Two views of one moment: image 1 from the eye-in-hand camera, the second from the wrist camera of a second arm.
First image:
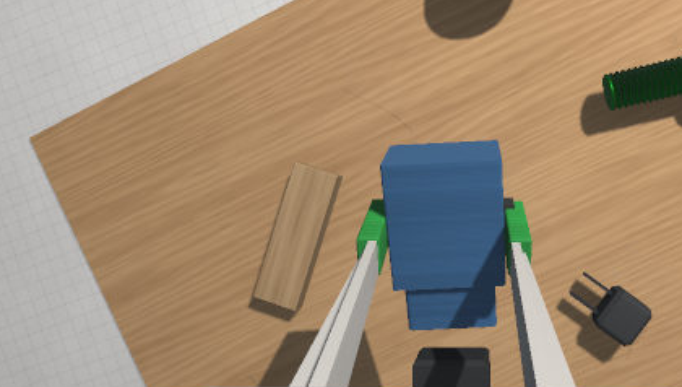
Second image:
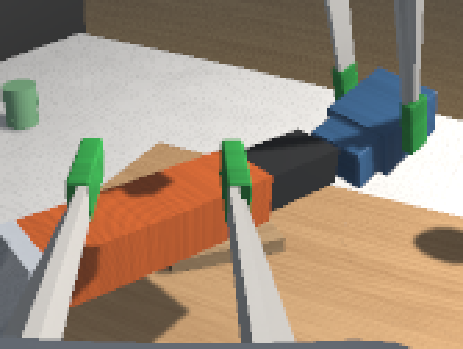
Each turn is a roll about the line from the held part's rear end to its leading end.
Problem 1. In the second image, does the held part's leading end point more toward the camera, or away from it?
Toward

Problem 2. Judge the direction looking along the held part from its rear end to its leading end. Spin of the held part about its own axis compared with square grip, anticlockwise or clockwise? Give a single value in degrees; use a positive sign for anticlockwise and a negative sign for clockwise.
0
